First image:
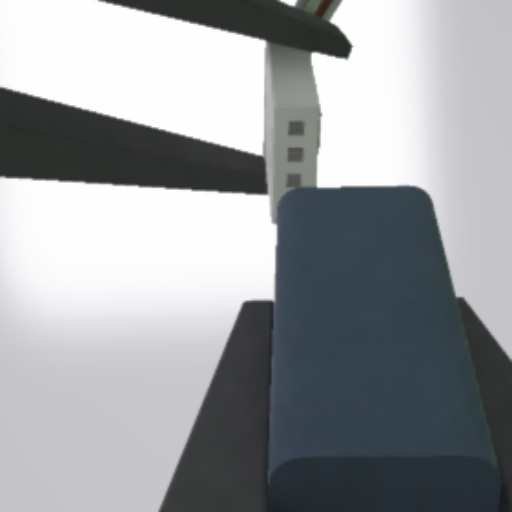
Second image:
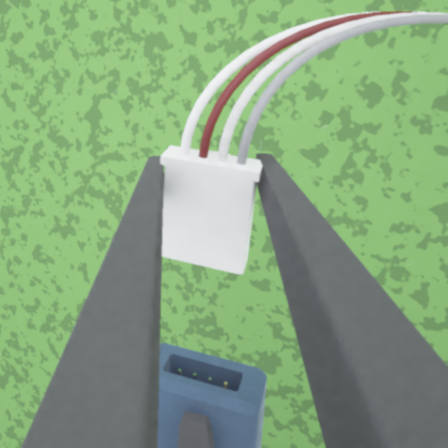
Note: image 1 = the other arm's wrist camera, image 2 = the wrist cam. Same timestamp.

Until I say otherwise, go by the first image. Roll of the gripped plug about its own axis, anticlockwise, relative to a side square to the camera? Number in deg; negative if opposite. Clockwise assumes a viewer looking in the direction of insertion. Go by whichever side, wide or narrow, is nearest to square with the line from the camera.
9

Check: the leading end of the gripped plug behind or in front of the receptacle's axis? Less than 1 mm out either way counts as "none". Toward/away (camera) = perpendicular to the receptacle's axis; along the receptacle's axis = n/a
none

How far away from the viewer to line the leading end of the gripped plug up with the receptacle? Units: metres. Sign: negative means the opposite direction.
0.001

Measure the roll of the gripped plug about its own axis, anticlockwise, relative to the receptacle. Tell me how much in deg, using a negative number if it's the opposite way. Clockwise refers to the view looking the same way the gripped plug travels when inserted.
3

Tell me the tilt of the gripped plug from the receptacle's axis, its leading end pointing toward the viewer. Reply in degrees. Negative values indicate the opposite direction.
-4

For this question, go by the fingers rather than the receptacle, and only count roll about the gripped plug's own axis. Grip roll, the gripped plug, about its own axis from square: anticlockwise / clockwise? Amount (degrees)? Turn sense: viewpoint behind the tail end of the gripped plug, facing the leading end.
16 degrees clockwise

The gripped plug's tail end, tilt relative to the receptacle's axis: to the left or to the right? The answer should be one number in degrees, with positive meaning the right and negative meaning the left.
-3

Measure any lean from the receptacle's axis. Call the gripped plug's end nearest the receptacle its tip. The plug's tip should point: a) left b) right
a
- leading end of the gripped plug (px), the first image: (294, 167)
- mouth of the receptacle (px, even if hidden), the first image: (346, 302)
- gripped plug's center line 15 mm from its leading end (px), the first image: (289, 122)
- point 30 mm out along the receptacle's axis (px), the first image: (337, 188)
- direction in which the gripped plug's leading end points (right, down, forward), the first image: [0.04, 0.58, -0.81]
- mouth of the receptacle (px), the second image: (202, 371)
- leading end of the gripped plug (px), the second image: (202, 258)
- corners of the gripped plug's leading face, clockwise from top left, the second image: (166, 242), (247, 260), (242, 275), (158, 256)
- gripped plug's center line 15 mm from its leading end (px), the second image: (208, 200)
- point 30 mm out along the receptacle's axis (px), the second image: (207, 269)
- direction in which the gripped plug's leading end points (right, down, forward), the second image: [-0.05, 0.94, 0.33]
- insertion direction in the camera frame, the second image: [-0.01, 0.97, 0.26]
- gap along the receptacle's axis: 0.036 m
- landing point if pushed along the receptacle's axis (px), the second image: (197, 387)
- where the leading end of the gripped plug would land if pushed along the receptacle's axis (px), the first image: (294, 300)
